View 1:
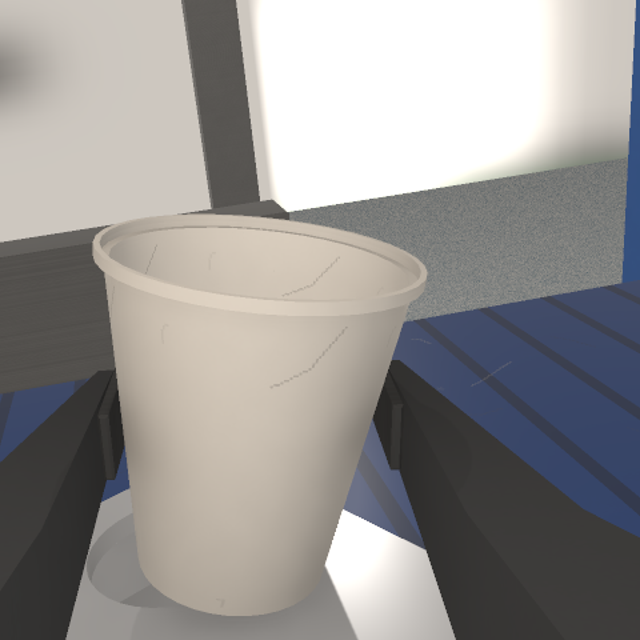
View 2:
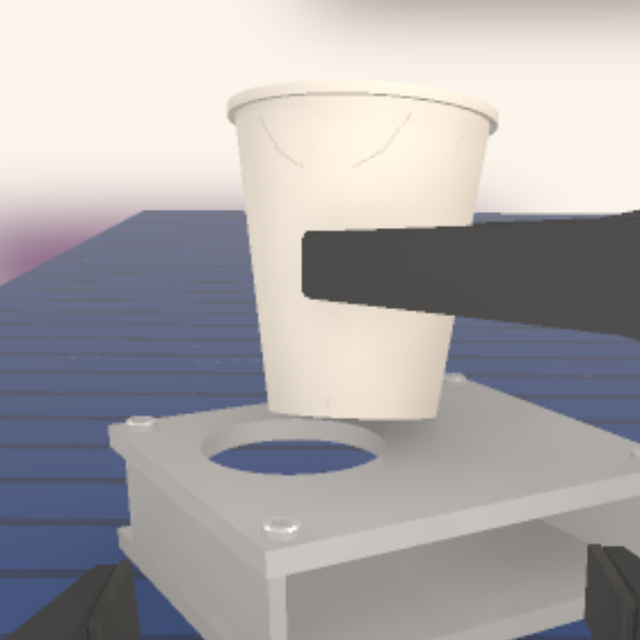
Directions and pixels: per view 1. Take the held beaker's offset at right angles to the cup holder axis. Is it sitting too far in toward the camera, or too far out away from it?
Too far in toward the camera
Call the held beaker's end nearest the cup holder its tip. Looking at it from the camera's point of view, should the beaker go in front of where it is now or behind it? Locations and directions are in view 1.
behind
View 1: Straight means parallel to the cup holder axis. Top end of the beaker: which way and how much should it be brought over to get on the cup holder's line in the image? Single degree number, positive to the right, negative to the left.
-12°
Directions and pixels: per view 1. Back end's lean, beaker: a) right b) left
a
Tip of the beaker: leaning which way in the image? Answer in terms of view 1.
Left
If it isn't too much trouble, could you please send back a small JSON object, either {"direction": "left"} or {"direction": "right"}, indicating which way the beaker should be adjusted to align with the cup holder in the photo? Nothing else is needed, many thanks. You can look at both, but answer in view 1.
{"direction": "left"}
